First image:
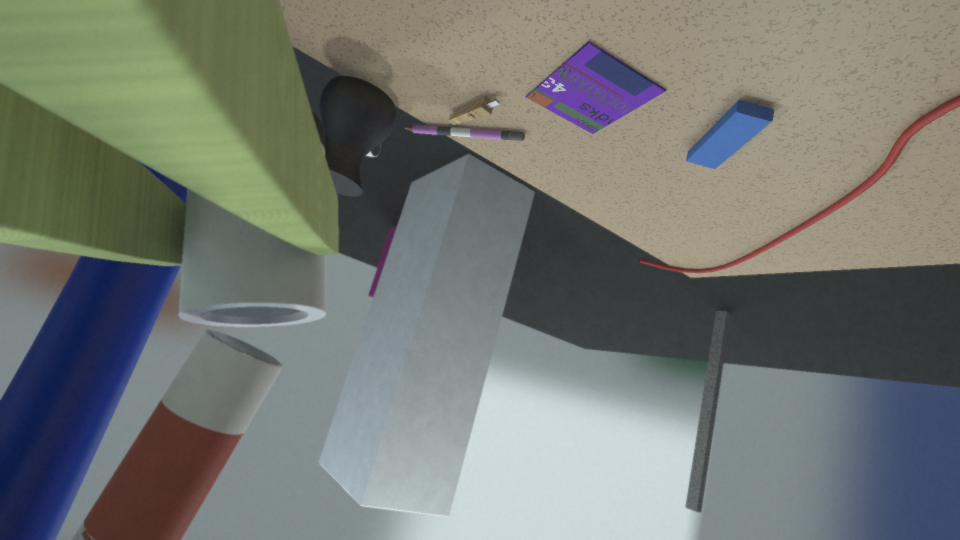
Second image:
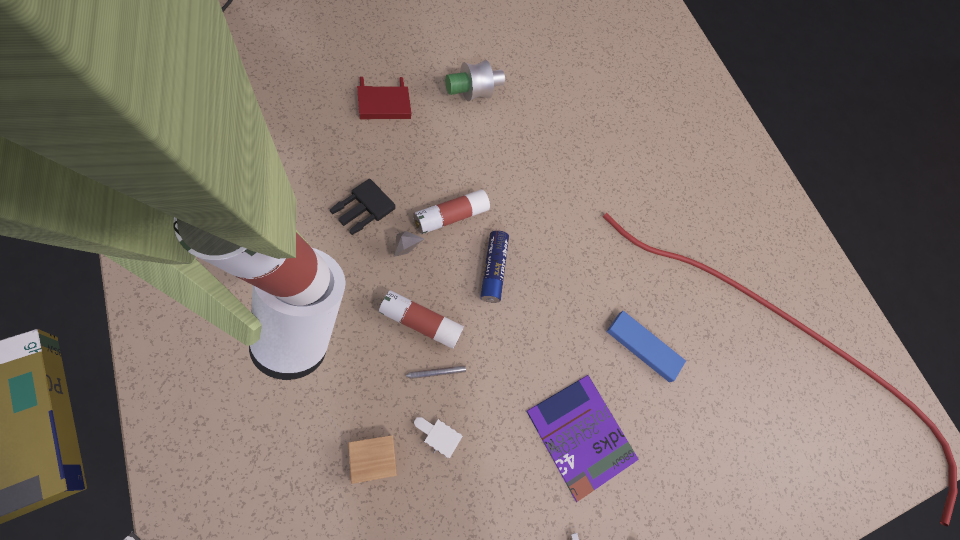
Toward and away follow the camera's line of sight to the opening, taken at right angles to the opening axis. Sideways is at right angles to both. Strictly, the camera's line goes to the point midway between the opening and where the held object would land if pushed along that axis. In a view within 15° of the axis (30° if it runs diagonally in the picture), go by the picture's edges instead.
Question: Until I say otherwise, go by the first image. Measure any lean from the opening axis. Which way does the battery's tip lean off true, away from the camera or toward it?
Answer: Toward

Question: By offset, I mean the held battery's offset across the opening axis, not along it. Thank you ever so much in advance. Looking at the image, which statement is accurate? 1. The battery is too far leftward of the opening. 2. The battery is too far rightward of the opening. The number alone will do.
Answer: 1

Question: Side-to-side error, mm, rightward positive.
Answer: -2 mm

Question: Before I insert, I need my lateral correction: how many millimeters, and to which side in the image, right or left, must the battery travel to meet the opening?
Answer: 2 mm, right

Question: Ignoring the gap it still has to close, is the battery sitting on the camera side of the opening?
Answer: No

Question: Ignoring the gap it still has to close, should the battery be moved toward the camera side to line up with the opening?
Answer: Yes

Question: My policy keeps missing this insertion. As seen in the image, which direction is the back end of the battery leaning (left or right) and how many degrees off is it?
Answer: Left, 28 degrees

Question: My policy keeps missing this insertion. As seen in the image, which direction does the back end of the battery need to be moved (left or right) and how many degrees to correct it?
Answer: Right, 28 degrees
